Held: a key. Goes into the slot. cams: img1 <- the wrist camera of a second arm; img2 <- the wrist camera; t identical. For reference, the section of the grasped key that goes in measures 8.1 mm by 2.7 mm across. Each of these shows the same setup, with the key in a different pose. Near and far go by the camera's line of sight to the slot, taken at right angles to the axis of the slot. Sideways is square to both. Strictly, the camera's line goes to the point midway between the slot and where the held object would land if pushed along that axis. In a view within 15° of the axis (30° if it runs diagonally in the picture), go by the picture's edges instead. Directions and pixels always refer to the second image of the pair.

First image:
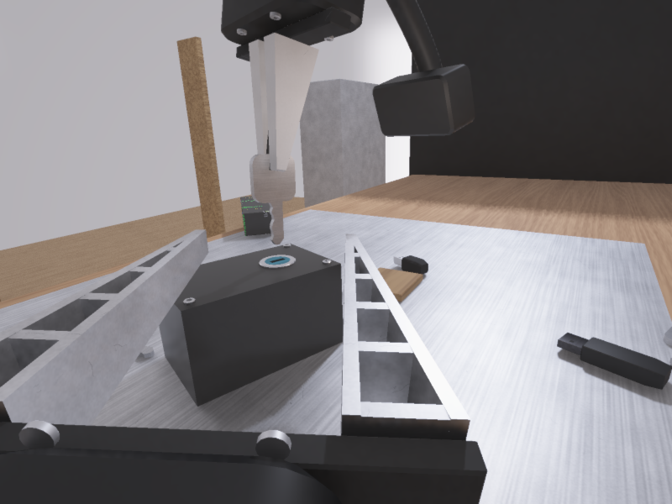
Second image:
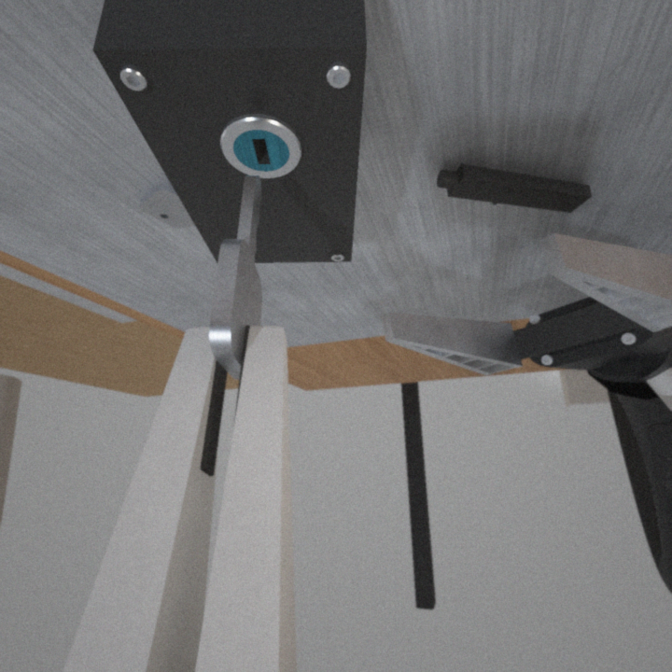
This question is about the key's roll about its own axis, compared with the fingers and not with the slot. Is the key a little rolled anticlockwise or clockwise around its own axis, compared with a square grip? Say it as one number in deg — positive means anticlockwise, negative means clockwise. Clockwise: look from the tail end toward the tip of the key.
0
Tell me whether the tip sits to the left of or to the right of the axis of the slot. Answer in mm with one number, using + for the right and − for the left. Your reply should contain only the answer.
-1.3
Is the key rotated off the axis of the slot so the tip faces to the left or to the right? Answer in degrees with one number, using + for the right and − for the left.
2
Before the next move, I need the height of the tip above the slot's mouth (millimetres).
9.1 mm

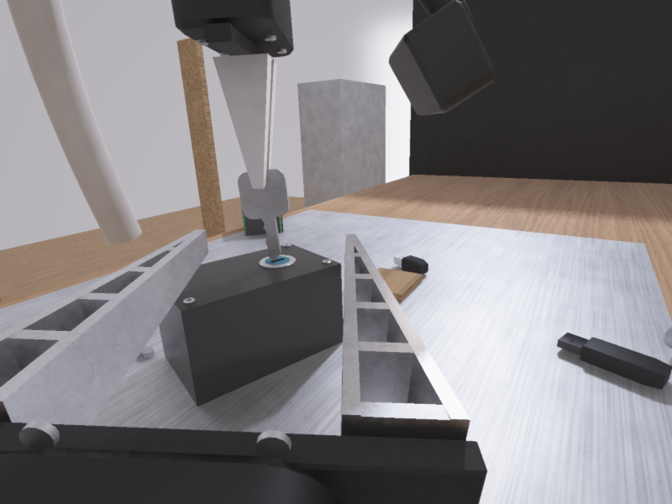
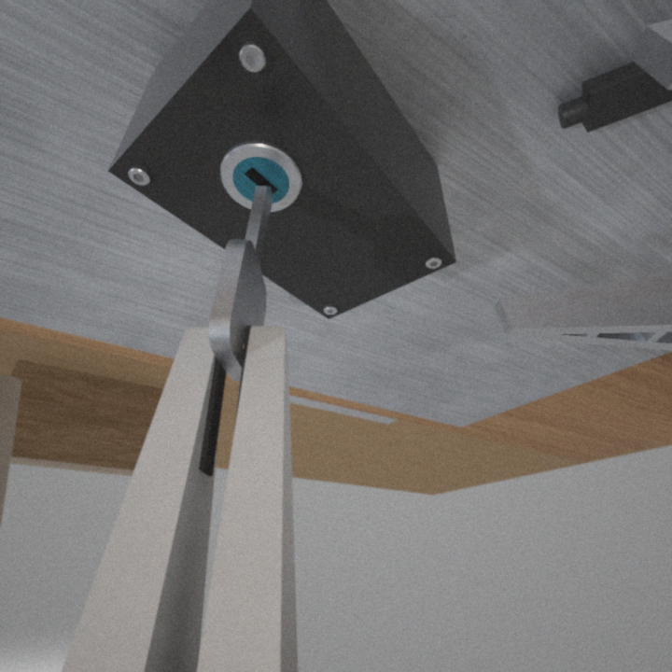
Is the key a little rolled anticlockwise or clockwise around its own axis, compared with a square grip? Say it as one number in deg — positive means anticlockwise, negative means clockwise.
0
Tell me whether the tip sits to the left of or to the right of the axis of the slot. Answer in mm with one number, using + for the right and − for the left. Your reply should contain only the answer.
1.4
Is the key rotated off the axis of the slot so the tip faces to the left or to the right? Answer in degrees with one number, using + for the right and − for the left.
2
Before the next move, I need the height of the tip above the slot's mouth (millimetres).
1.2 mm

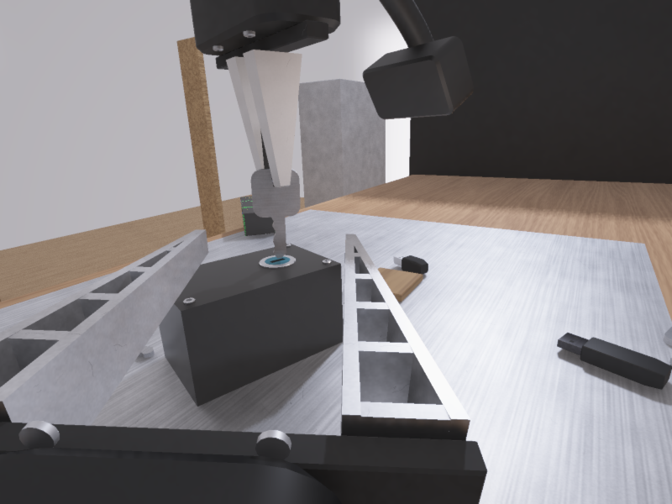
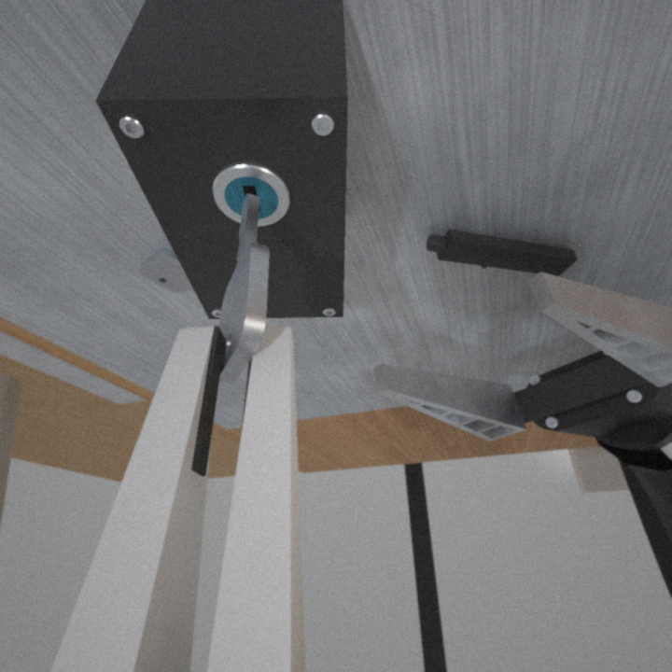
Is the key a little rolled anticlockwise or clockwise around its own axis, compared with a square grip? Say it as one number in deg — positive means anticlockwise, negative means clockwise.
-28
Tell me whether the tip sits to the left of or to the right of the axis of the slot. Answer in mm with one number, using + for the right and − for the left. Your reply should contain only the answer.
-0.4
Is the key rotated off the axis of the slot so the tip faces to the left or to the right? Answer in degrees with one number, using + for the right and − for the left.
-2
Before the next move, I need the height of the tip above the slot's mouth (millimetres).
1.6 mm

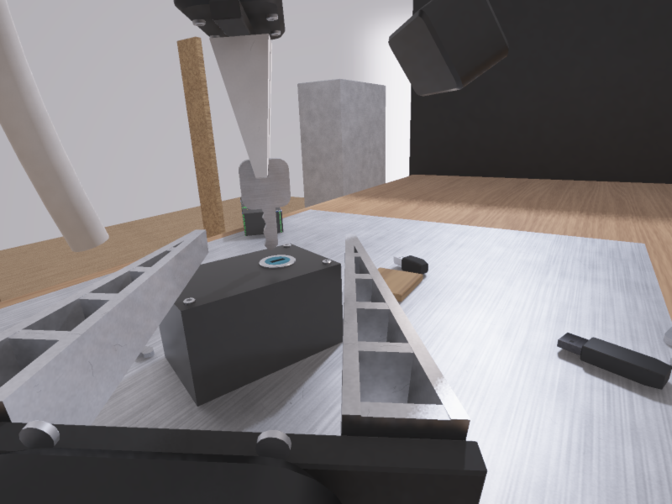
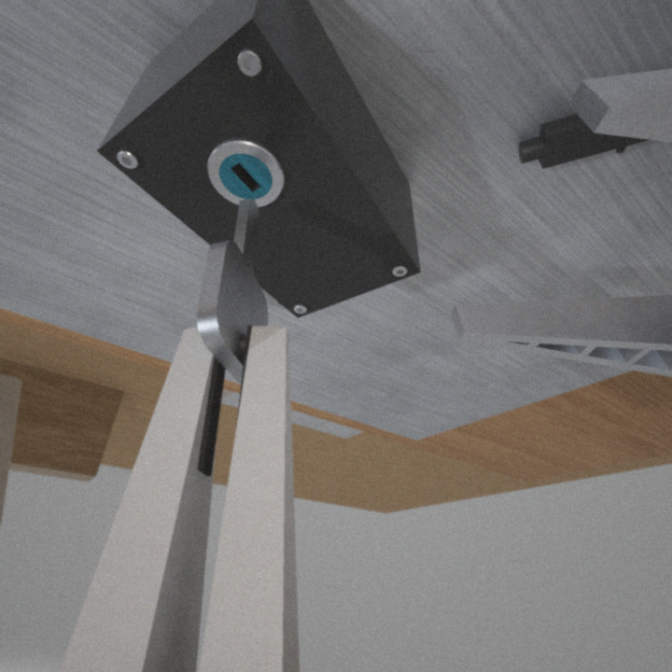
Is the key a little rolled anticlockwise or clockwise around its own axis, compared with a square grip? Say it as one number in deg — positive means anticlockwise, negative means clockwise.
11
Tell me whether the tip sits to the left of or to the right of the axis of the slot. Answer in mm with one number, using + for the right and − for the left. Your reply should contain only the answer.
2.9
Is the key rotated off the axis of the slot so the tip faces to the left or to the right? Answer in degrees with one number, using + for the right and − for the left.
-3
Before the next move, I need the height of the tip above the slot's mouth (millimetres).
7.3 mm
